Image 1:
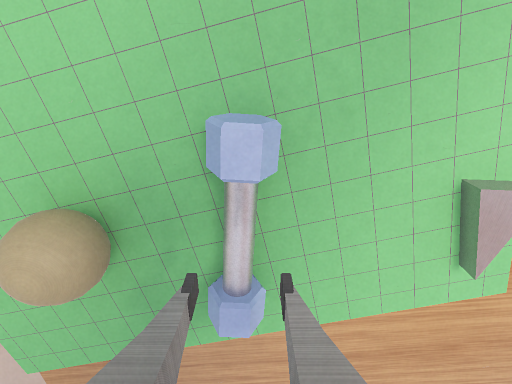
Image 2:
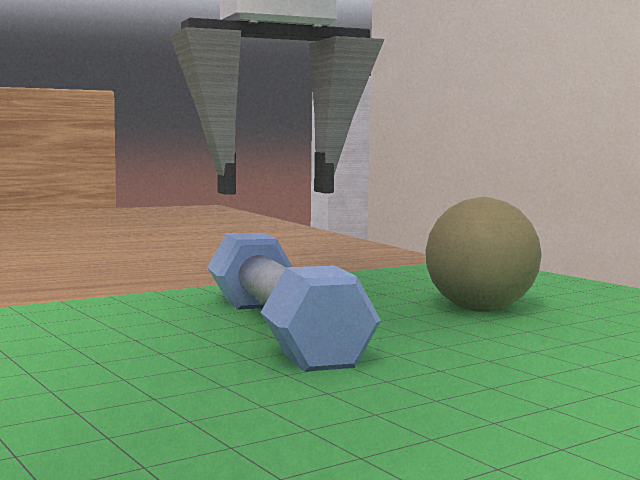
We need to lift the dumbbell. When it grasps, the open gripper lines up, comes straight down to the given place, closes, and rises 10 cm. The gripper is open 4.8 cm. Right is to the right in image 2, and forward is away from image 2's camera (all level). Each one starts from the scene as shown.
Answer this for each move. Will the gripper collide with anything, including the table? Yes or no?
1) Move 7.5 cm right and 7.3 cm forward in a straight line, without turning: No
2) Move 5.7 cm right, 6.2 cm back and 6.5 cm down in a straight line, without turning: Yes
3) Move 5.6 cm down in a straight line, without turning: No
